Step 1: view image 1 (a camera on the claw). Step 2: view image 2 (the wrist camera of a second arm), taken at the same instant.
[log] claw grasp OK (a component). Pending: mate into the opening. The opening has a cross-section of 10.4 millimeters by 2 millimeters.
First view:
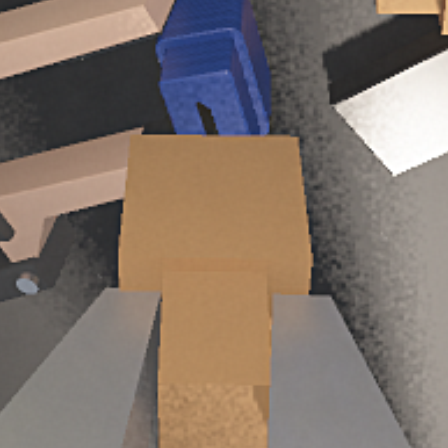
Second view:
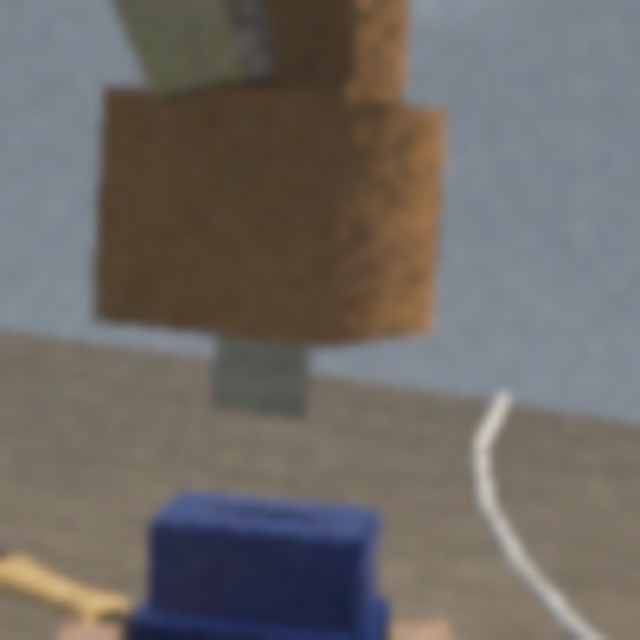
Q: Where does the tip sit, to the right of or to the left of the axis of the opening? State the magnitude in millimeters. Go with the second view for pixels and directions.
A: Left, 0.9 mm
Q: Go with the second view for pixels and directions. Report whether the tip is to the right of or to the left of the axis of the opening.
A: Left
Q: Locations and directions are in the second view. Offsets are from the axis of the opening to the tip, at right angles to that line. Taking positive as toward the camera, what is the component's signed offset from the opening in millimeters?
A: -1.4 mm
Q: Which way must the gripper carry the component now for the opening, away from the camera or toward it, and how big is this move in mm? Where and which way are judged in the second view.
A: Toward the camera, 1.4 mm.
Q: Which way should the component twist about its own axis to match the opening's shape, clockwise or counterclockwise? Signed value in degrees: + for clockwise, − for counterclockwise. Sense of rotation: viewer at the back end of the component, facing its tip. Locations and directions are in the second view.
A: -15
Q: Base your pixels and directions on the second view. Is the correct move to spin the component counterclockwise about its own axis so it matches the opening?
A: Yes
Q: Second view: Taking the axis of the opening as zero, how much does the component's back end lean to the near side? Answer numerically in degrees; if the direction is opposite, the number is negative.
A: -3
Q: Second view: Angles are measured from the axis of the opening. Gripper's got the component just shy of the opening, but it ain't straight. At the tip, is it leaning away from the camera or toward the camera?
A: Toward
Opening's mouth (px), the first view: [210, 127]
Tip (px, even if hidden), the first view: [212, 161]
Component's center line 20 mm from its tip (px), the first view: [213, 270]
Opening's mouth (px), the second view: [267, 513]
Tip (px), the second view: [261, 413]
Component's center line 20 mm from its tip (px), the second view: [274, 193]
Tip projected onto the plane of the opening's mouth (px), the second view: [257, 509]
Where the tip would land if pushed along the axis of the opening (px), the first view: [215, 120]
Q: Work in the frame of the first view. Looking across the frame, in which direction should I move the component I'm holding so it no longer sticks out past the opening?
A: To the left.
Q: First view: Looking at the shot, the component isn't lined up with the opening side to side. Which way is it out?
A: Right
